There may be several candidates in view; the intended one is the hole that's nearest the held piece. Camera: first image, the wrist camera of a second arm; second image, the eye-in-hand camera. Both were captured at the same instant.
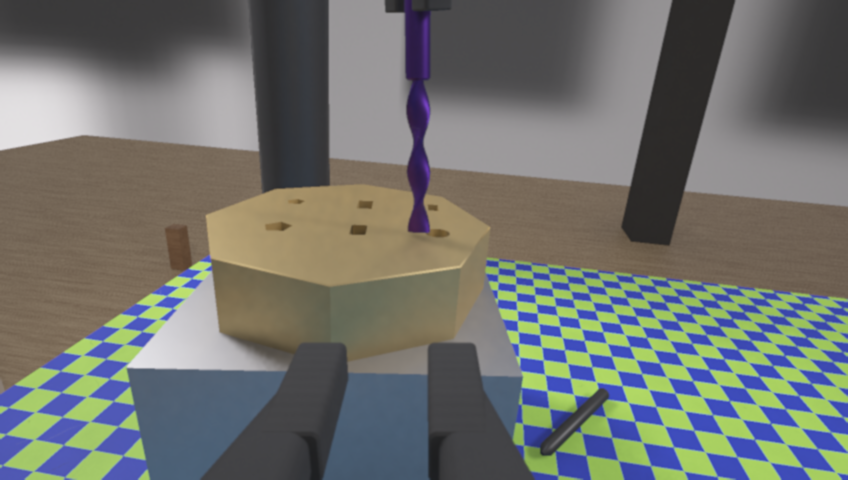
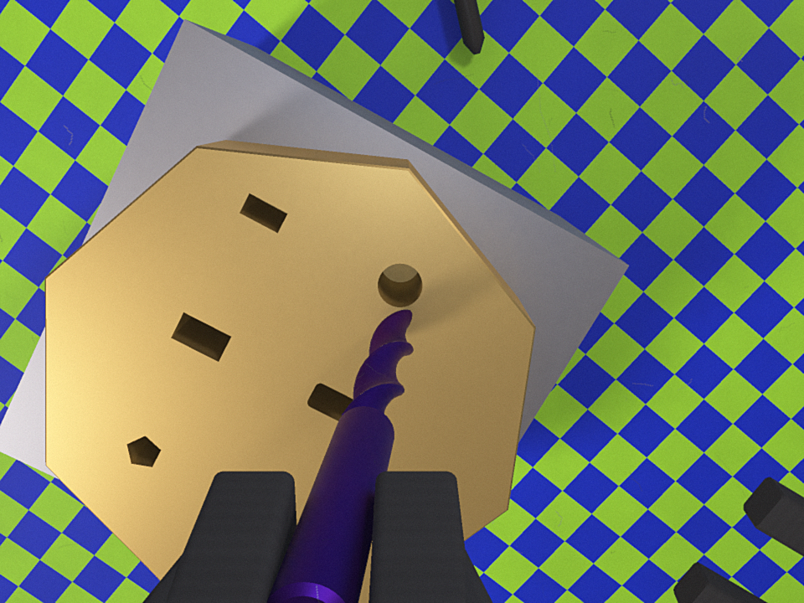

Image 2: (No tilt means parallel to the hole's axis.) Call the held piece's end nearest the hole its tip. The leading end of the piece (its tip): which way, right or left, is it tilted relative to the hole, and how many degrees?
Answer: Right, 4.8°
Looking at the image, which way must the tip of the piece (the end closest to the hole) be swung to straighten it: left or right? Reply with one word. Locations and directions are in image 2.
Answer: left
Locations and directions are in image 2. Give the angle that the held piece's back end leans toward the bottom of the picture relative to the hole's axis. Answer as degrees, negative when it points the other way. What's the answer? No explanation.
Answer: 1.1
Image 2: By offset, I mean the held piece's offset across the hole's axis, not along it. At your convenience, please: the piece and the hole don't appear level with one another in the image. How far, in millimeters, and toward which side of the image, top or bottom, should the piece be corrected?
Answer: Toward the top, 9.4 mm
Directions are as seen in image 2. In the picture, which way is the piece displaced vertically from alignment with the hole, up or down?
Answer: Down
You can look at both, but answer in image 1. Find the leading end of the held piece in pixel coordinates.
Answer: (418, 231)
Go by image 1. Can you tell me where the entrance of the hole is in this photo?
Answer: (437, 233)
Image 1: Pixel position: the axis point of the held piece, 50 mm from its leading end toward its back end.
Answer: (418, 110)
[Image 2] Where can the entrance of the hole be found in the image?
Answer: (400, 285)
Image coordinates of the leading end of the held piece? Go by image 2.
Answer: (398, 325)
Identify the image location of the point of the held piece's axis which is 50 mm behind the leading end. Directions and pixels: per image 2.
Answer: (373, 405)
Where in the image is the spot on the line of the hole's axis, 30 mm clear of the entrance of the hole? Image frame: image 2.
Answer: (399, 318)
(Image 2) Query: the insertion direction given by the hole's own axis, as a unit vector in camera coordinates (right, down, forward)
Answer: [0.00, -0.24, 0.97]
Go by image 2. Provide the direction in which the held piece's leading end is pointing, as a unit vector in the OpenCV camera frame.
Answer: [0.08, -0.26, 0.96]
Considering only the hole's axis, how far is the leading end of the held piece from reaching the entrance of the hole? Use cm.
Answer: 0.19 cm
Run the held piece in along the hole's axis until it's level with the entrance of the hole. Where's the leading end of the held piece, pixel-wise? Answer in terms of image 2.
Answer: (398, 323)
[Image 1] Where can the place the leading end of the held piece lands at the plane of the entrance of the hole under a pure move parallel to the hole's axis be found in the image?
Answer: (418, 235)
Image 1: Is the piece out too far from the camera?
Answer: No
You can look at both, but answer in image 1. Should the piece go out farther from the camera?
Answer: Yes
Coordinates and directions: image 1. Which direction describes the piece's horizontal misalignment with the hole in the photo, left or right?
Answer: Left
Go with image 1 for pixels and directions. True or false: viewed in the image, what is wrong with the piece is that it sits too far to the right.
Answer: False
